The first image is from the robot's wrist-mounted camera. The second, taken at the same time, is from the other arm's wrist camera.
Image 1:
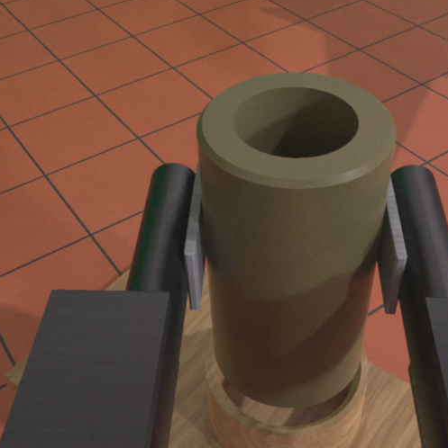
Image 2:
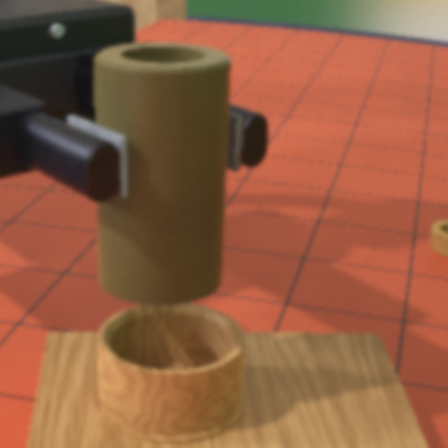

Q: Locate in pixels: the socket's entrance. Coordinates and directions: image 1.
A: x=285, y=360
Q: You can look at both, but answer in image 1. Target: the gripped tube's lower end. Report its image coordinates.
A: x=287, y=342
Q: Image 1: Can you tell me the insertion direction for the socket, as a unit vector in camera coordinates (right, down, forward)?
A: [0.03, 0.76, 0.65]
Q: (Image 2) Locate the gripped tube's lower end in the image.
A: x=160, y=277
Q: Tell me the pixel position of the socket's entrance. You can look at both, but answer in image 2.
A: x=171, y=335
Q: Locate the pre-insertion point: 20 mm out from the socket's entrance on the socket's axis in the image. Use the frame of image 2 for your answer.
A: x=172, y=275
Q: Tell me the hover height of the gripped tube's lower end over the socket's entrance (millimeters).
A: 16.8 mm
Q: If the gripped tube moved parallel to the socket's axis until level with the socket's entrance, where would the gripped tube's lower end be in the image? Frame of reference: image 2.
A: x=159, y=327
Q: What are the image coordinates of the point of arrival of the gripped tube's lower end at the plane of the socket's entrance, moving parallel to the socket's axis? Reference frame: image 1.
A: x=285, y=380
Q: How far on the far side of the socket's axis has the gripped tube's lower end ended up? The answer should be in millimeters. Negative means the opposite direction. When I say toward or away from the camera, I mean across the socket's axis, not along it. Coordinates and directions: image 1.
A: -6.3
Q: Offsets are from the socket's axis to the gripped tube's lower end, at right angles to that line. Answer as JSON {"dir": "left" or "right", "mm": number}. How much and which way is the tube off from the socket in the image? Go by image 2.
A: {"dir": "left", "mm": 3.6}
